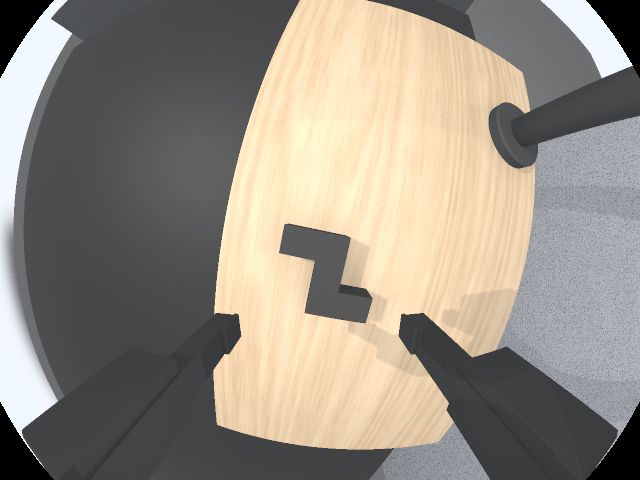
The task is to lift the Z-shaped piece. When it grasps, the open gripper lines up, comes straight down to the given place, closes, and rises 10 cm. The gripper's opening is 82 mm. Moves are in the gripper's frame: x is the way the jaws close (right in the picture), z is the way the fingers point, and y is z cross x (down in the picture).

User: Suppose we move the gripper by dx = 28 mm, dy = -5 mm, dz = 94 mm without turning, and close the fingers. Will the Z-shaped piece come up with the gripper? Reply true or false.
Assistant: true

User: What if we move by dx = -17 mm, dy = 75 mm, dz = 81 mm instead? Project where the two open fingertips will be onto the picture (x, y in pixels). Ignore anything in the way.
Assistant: (259, 355) and (344, 357)

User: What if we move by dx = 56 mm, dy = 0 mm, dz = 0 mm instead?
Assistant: (350, 328) and (481, 313)

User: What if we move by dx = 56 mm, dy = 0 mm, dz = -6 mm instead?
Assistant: (352, 334) and (488, 316)

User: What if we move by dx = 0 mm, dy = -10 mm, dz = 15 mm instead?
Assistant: (247, 298) and (392, 298)

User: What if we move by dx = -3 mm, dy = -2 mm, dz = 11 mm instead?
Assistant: (241, 313) and (388, 314)

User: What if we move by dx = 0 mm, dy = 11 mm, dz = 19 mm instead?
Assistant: (252, 327) and (387, 327)

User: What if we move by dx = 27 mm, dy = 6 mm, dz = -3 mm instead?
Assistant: (292, 341) and (445, 331)

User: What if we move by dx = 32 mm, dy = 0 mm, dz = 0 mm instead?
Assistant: (300, 328) and (450, 318)
